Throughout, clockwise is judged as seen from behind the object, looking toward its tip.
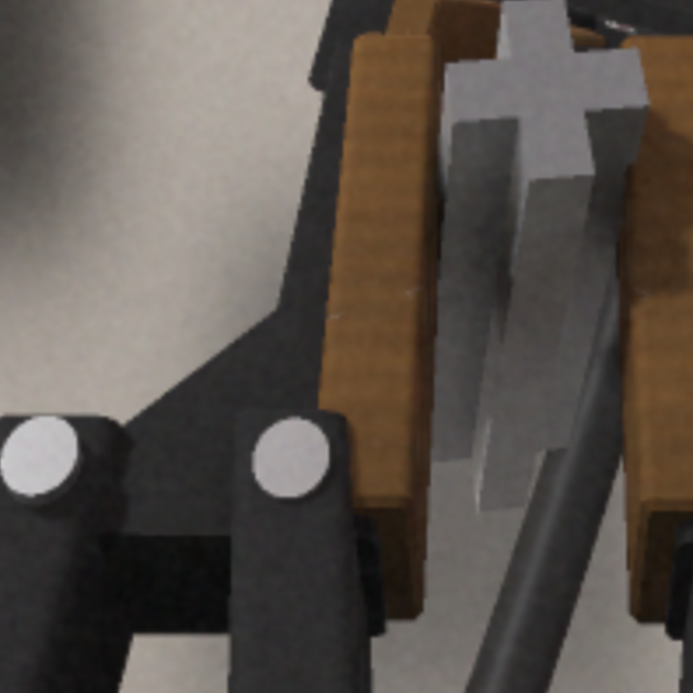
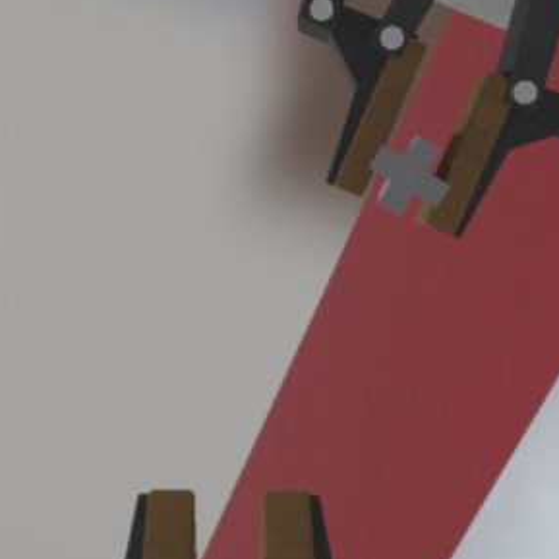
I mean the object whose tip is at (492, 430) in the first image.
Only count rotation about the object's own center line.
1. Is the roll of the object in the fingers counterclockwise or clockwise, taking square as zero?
counterclockwise
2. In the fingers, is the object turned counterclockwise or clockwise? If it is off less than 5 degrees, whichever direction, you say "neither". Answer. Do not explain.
counterclockwise
